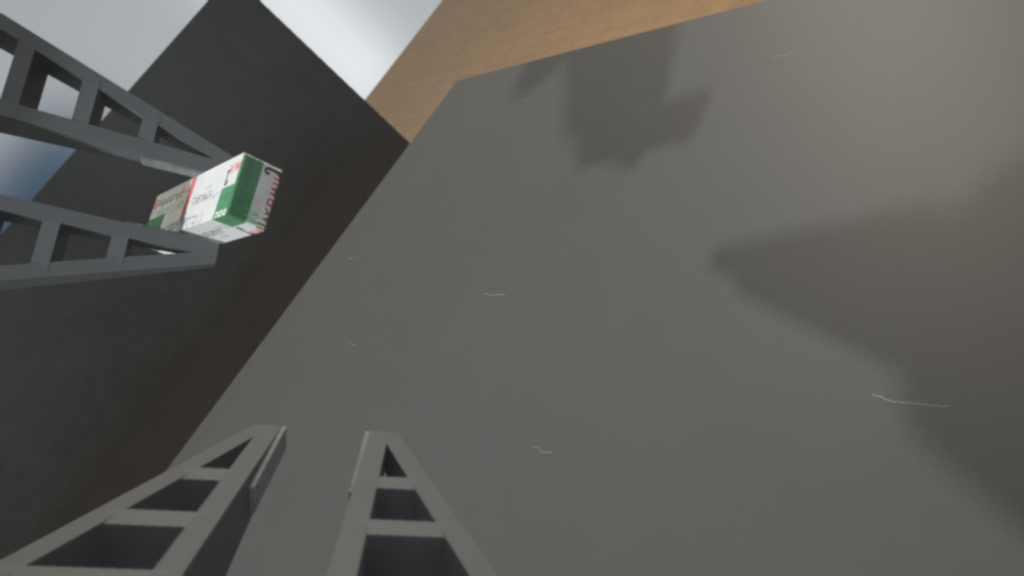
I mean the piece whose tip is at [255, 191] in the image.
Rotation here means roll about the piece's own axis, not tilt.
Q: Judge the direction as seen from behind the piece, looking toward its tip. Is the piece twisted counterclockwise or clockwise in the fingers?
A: counterclockwise
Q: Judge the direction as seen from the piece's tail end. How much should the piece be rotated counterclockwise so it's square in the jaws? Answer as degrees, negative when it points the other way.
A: -5
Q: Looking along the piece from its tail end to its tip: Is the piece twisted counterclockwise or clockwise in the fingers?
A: counterclockwise
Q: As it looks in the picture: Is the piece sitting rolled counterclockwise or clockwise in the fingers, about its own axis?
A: clockwise
